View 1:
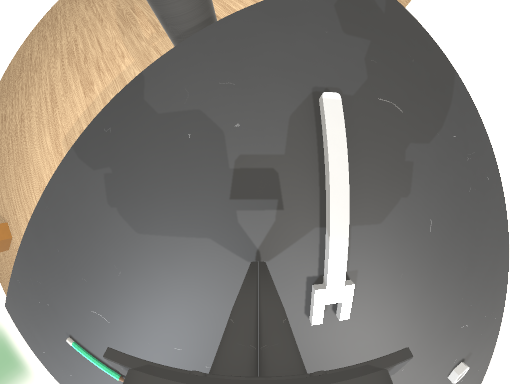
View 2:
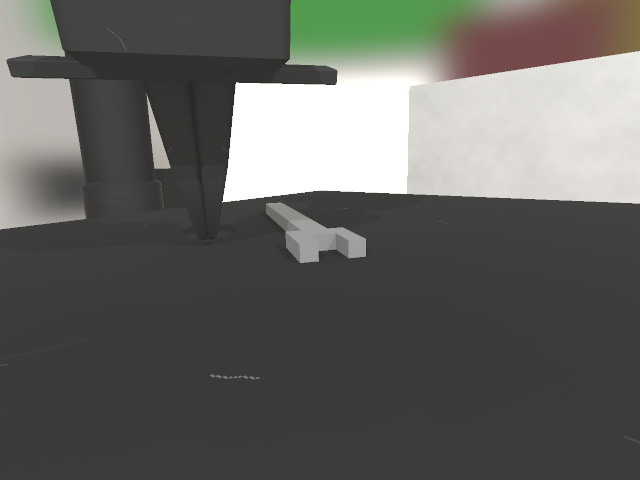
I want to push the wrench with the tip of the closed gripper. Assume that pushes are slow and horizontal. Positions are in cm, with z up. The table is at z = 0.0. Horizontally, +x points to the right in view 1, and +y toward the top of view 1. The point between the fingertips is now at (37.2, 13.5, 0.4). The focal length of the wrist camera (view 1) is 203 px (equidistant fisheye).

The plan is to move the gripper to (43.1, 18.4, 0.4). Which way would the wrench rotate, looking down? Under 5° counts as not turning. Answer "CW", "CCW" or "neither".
CW

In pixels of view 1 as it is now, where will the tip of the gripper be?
(352, 185)
